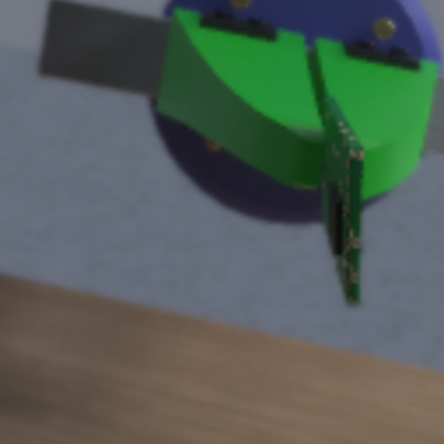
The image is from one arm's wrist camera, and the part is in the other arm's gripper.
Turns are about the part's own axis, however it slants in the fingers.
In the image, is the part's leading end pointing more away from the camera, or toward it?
Toward
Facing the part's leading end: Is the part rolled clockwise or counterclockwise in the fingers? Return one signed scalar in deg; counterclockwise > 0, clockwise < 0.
+10
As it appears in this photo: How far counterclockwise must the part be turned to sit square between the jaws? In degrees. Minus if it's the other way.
-10
